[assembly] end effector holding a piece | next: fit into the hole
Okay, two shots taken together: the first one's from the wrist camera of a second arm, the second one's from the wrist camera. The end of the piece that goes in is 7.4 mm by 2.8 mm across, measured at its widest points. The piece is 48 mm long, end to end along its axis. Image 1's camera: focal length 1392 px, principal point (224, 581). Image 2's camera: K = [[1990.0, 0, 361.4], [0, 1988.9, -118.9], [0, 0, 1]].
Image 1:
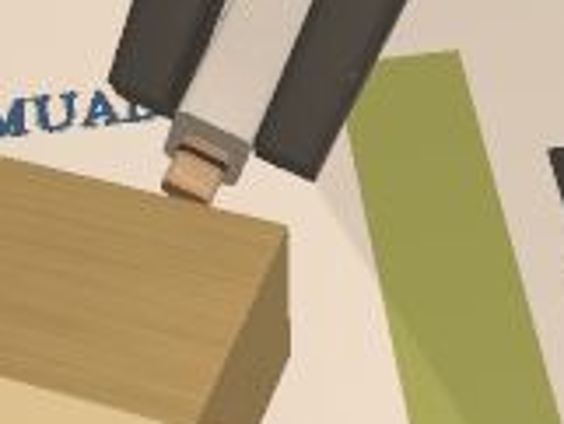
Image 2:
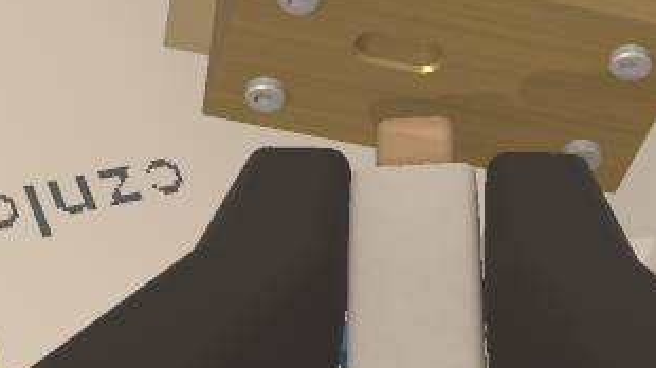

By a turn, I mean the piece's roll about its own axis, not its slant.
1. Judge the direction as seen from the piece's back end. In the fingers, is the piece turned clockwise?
No
